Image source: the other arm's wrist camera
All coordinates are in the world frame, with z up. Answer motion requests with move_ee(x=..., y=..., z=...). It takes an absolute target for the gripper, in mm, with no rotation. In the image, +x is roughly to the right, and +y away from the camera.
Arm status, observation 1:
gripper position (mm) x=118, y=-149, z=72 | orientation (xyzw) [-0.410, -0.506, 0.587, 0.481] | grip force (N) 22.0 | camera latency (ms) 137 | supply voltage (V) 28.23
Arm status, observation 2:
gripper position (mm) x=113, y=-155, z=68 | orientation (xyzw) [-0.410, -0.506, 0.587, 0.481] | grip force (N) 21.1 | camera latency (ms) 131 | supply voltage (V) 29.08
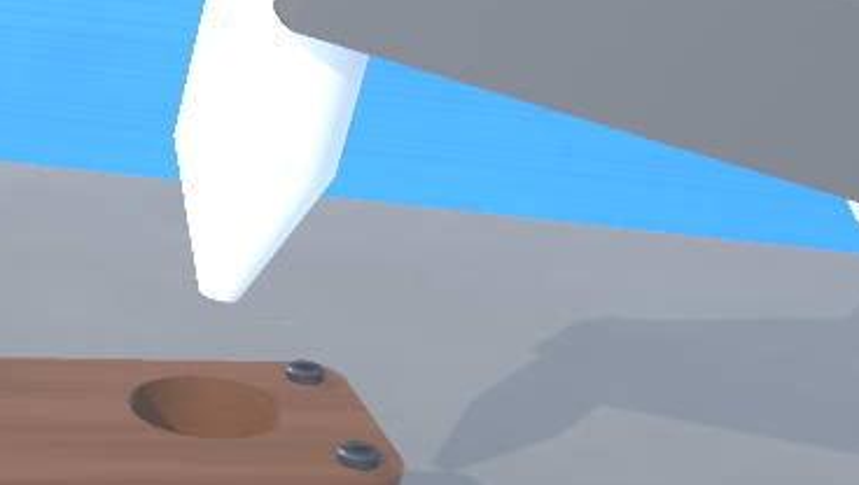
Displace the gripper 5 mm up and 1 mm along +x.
move_ee(x=114, y=-155, z=73)
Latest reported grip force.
21.1 N
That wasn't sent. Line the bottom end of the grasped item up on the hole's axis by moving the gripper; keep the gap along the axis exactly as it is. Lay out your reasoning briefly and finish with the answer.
Now at x=113, y=-155, z=68
Move by x=0, y=1, z=0
x: 113 + 0 = 113
y: -155 + 1 = -154
z: 68 + 0 = 68
So: move_ee(x=113, y=-154, z=68)
